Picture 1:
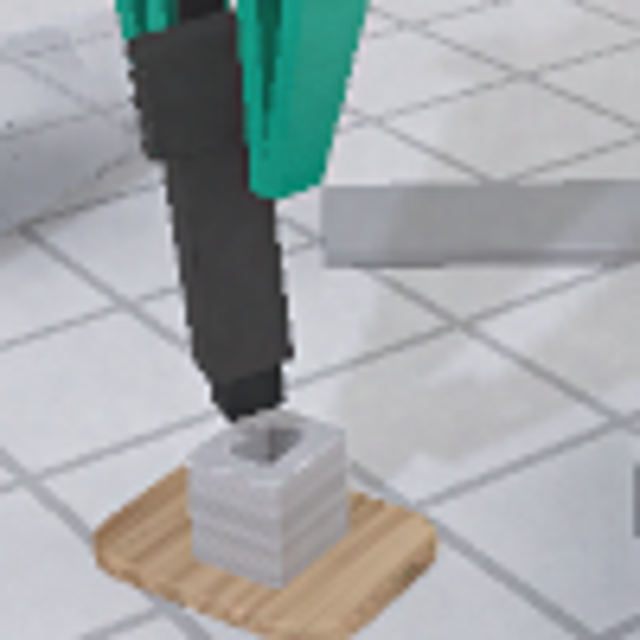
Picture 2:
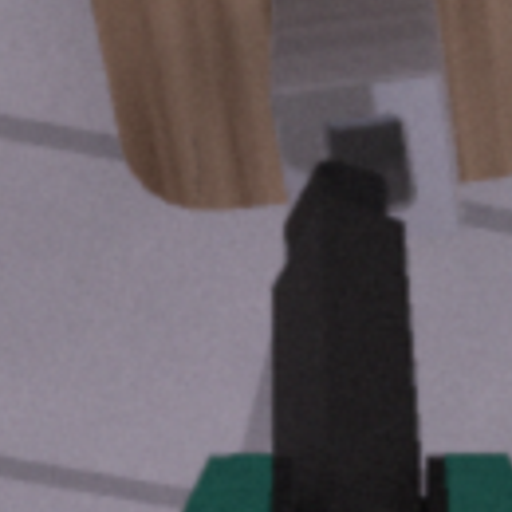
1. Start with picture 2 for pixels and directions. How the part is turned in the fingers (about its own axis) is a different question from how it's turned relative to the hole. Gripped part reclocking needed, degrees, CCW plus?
+23.8°

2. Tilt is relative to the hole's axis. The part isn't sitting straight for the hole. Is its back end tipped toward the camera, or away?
Away

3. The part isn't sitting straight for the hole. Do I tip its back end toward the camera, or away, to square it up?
Toward

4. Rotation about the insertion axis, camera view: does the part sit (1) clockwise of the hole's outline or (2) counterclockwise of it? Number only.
1

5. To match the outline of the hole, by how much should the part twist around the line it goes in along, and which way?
Anticlockwise, 30.8°.

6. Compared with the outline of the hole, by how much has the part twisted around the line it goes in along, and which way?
Clockwise, 30.8°.

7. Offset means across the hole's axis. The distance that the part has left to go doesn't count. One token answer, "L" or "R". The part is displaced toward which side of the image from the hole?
L
